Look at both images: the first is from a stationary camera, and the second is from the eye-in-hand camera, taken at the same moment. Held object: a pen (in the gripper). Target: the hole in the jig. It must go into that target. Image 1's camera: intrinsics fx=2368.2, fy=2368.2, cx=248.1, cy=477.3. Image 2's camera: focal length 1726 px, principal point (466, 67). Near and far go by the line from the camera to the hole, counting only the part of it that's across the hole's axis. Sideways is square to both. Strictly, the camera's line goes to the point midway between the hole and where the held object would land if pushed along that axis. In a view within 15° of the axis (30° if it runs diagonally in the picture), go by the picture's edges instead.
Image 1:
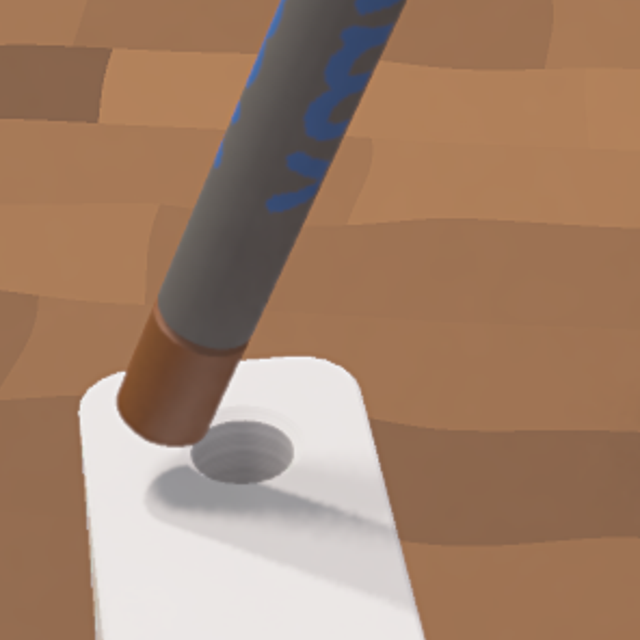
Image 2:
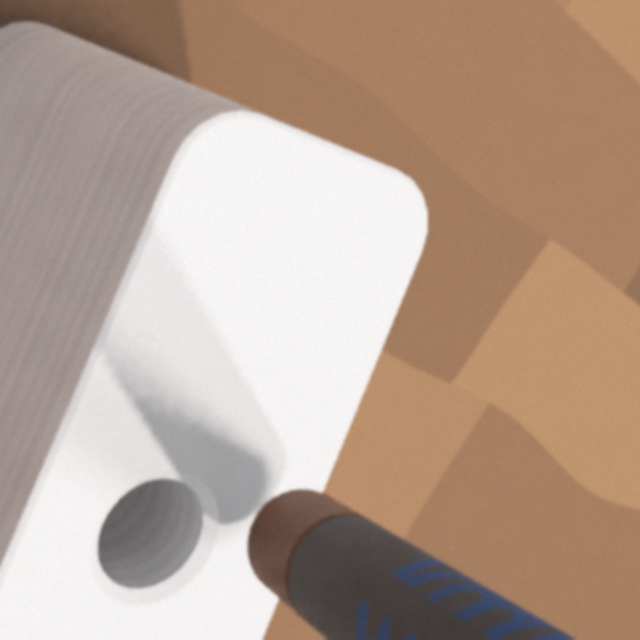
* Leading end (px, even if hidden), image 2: (295, 540)
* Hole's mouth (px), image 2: (156, 538)
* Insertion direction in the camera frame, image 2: [-0.59, -0.19, 0.79]
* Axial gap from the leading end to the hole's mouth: 7 mm

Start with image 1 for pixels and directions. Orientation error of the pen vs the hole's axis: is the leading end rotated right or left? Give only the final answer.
Left

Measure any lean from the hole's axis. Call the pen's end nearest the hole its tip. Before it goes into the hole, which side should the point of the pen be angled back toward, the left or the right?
It should be angled back toward the right.
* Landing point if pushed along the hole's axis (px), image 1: (162, 481)
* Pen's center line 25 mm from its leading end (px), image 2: (394, 609)

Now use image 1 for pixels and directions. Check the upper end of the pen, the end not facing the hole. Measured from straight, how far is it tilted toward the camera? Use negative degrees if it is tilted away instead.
7°

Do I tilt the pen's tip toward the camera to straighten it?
Yes.
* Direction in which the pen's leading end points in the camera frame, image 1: [-0.32, 0.66, 0.67]

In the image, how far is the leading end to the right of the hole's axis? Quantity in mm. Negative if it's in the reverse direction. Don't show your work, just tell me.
-8

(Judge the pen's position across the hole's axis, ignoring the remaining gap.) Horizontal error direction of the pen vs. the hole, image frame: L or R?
L
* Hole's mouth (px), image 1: (242, 444)
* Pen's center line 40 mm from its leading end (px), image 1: (308, 80)

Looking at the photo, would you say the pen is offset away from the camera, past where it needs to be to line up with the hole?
No

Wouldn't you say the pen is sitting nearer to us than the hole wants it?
Yes
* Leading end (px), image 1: (159, 418)
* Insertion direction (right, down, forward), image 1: [0.01, 0.77, 0.64]
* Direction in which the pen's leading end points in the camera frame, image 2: [-0.37, 0.06, 0.93]
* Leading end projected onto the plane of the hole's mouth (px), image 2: (251, 505)
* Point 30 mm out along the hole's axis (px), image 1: (236, 177)

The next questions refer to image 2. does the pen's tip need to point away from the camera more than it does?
no

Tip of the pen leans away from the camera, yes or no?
Yes
